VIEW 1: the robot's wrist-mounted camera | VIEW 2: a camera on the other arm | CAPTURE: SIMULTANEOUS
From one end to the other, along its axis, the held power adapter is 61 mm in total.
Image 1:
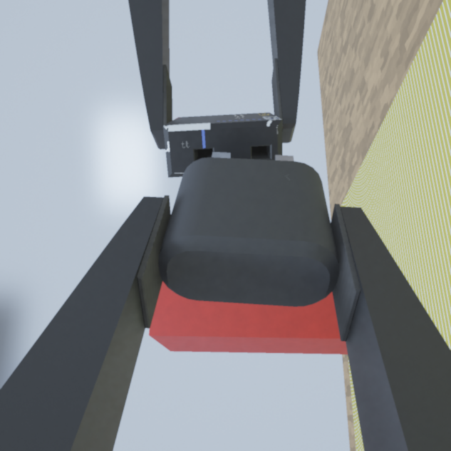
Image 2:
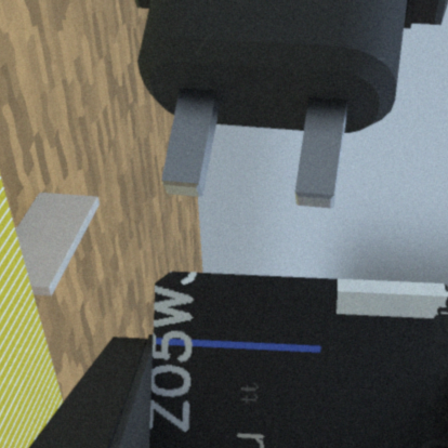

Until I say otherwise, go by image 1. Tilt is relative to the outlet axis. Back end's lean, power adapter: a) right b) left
b
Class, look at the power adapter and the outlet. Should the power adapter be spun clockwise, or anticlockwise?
anticlockwise
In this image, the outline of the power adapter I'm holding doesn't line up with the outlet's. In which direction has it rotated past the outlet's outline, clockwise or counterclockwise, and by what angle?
Clockwise, 5°.
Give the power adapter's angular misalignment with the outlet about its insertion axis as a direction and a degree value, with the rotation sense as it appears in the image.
clockwise 5 deg
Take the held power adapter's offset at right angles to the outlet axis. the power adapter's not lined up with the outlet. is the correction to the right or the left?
to the left
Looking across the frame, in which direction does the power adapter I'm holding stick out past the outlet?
To the right.
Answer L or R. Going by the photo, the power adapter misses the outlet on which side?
R
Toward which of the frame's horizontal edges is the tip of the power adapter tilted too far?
Toward the top edge
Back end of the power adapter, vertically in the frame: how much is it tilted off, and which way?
19°, down
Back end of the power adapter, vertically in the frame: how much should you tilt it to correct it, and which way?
19°, up
